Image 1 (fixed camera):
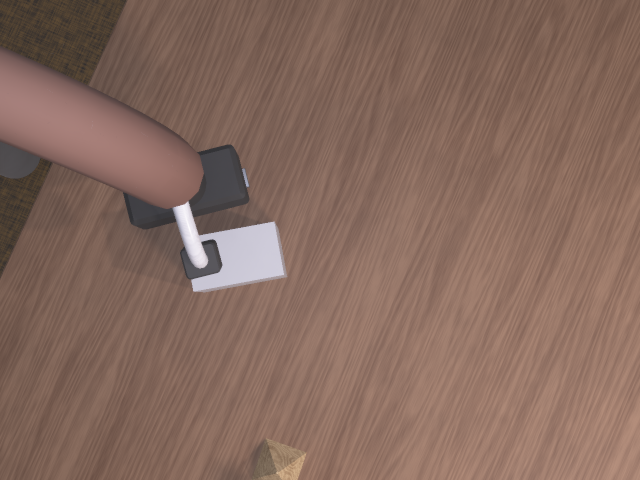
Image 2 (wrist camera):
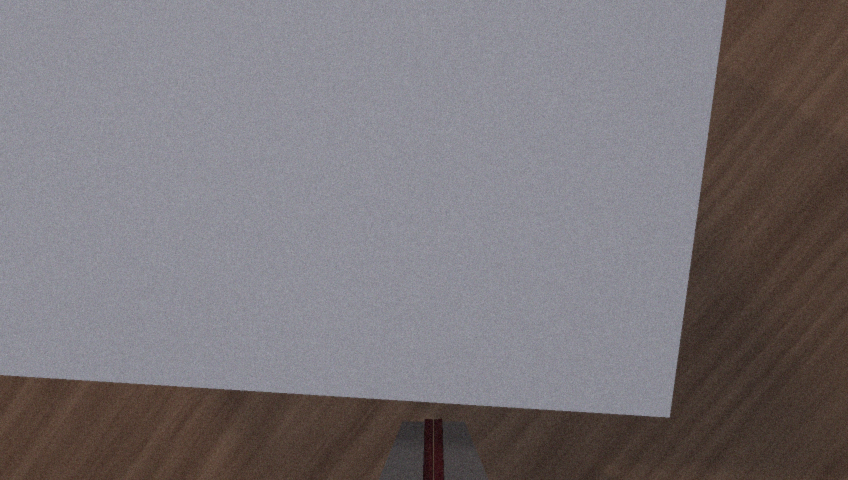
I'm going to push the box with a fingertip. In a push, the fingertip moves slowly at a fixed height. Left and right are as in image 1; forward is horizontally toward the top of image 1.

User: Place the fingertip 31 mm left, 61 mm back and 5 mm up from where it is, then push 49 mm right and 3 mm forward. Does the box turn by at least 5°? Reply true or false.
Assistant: false
